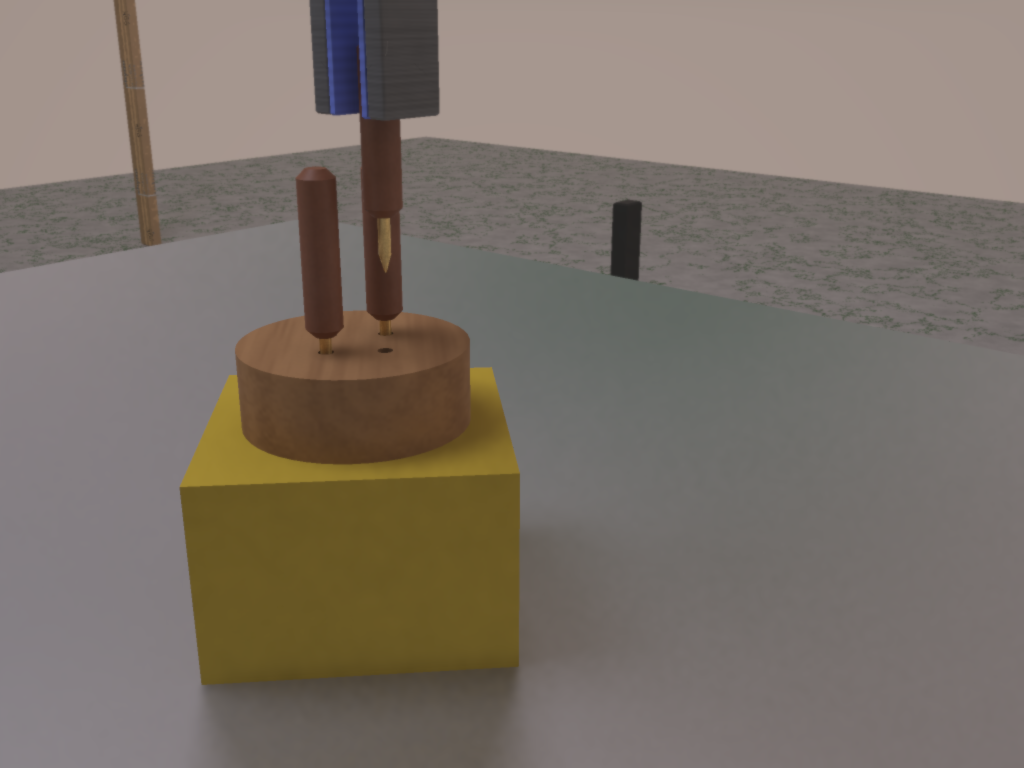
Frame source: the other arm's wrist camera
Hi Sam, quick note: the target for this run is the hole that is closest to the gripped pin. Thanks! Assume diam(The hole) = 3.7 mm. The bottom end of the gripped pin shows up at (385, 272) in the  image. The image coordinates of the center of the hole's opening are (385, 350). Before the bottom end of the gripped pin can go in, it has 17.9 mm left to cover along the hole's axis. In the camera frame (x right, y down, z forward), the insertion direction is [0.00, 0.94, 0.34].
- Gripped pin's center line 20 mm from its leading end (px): (382, 182)
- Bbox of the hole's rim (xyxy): [377, 348, 393, 352]
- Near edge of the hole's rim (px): (385, 352)
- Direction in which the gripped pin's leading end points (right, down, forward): [0.00, 0.94, 0.34]
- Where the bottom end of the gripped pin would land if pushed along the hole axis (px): (388, 348)

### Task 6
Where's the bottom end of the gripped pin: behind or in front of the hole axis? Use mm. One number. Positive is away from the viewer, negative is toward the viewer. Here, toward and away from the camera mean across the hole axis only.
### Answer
1.1

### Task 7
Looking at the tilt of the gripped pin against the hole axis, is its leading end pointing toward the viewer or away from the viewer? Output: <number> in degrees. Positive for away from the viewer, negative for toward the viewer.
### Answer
0

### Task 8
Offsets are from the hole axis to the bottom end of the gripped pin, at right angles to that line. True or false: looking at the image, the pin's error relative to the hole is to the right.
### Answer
True

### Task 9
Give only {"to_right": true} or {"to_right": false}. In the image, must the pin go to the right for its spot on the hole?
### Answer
{"to_right": false}
